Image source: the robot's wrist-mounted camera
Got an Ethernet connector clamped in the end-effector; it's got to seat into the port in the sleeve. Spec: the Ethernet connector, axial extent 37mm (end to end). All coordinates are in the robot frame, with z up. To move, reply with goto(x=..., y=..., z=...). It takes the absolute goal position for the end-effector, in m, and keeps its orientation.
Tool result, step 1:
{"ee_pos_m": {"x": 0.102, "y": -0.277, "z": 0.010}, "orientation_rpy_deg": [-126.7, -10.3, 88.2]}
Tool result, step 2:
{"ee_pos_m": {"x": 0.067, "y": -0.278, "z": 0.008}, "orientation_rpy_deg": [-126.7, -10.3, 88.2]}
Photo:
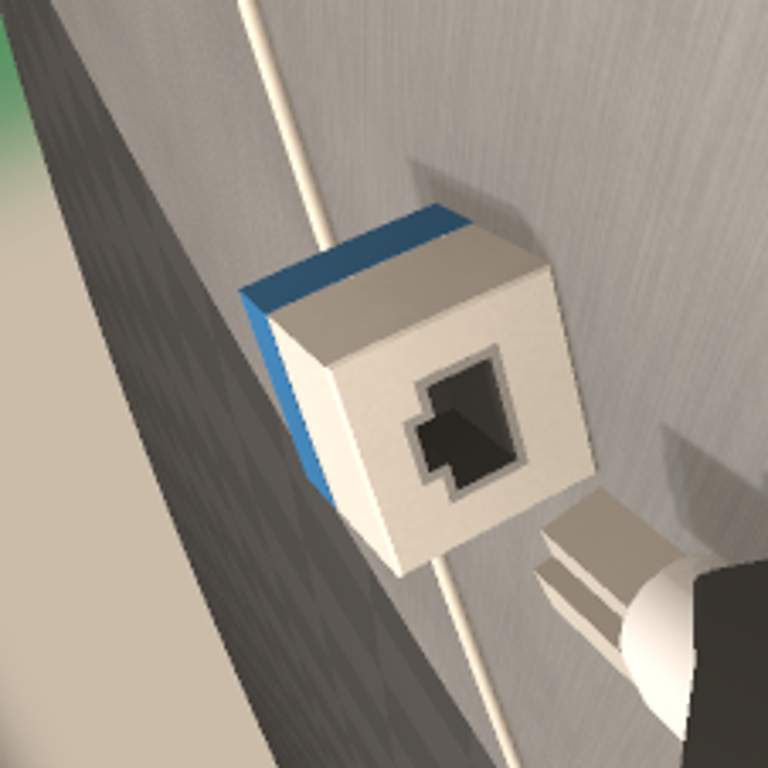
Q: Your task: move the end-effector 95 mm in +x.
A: goto(x=0.162, y=-0.278, z=0.008)
